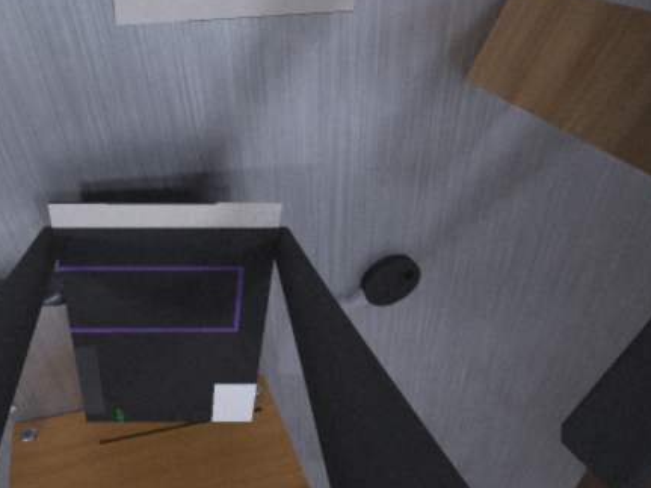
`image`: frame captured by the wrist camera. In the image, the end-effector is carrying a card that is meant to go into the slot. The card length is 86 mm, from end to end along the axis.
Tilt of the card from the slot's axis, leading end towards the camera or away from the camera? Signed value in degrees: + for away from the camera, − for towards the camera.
+1
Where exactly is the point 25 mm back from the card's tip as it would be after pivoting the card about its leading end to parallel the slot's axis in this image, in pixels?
x=164, y=371
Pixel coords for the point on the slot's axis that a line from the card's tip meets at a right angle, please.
x=182, y=419
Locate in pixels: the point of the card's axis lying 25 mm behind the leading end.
x=168, y=372
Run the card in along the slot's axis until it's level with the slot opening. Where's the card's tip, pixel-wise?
x=169, y=426
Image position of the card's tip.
x=169, y=421
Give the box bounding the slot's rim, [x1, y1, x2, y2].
[100, 406, 261, 444]
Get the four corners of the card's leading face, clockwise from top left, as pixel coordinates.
x=91, y=420, x=246, y=419, x=246, y=422, x=90, y=422
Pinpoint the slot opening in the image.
x=182, y=424
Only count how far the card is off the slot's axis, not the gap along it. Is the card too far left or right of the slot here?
left
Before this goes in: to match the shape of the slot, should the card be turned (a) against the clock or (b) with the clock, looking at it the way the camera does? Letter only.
a
